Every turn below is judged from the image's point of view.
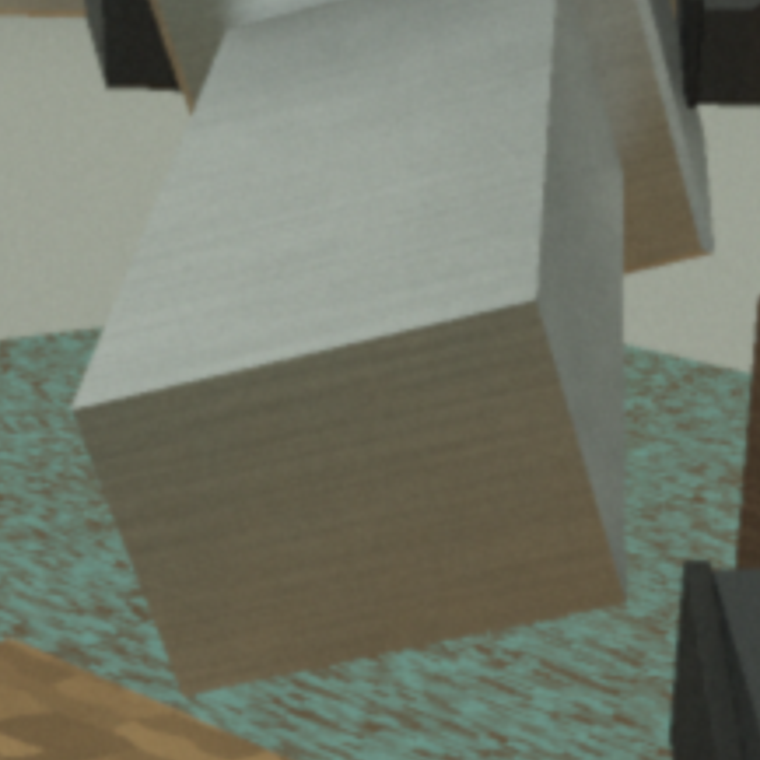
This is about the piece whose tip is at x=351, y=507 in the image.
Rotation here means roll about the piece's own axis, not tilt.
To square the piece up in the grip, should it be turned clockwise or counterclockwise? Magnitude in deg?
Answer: Clockwise, 17°
